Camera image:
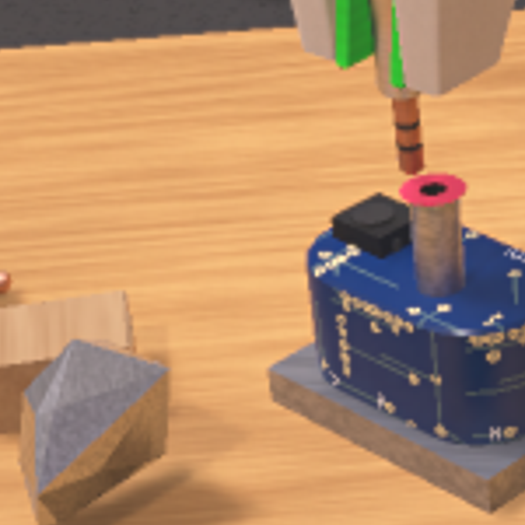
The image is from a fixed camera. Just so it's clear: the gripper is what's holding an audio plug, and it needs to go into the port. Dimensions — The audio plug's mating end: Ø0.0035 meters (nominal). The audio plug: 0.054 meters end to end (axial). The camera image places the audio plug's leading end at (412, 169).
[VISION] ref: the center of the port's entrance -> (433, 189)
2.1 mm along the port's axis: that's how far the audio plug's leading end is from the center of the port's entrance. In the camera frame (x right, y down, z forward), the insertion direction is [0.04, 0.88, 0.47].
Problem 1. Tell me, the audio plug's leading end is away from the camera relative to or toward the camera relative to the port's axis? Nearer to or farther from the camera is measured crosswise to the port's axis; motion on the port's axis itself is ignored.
away
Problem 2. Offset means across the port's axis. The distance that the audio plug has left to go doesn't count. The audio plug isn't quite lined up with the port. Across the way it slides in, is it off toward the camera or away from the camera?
away
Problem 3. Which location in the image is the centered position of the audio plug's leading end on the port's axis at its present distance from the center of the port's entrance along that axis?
(431, 175)
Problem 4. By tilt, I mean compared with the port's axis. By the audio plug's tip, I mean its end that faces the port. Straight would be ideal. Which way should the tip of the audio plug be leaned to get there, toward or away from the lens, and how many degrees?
Toward the lens, 8°
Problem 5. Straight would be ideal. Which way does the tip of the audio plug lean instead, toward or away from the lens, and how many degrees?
Away from the lens, 8°
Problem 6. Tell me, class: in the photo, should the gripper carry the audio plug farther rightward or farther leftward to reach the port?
It should carry it farther rightward.
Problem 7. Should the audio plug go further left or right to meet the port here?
right
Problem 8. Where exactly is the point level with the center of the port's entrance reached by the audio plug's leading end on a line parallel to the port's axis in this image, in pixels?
(413, 183)
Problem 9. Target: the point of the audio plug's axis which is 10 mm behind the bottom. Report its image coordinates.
(406, 109)
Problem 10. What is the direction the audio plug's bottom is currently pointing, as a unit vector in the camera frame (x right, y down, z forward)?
[0.03, 0.81, 0.59]
